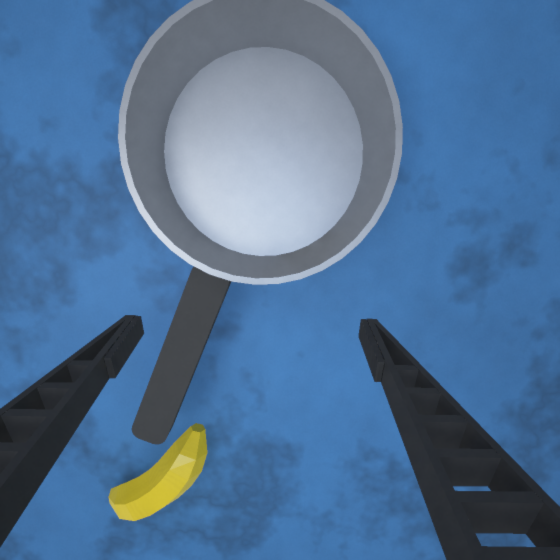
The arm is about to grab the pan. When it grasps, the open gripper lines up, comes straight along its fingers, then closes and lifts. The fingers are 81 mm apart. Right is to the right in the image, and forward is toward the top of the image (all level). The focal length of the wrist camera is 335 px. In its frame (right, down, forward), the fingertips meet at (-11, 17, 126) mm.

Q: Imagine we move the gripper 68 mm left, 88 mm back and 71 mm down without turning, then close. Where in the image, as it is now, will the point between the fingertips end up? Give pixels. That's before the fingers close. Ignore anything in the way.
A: (155, 424)

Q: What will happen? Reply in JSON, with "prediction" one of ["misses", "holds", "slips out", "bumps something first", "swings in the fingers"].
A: {"prediction": "swings in the fingers"}

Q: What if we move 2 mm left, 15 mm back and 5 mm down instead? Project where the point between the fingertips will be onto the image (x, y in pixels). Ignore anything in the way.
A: (248, 357)

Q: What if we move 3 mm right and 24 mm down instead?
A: (261, 308)
